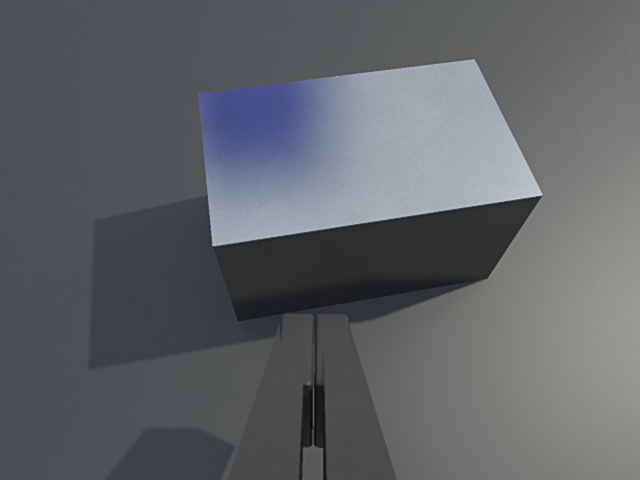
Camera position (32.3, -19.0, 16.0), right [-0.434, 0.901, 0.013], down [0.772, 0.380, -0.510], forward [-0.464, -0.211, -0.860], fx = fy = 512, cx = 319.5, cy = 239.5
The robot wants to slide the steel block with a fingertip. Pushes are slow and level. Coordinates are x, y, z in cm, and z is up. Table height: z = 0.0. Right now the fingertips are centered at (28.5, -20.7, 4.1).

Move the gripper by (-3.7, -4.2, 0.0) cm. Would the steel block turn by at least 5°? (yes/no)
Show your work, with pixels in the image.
The push goes from (314, 342) to (240, 170).
In the image, it goes mostly up.
The center of mass is at (353, 193). Projected to the push's height, it's at (357, 160).
The push's line passes left of the center of mass.
Pushing up, left of the center of mass, turns it clockwise.
Answer: yes

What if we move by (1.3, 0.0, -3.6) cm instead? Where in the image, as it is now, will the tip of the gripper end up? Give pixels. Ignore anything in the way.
(293, 425)

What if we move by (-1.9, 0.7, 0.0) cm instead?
(372, 290)
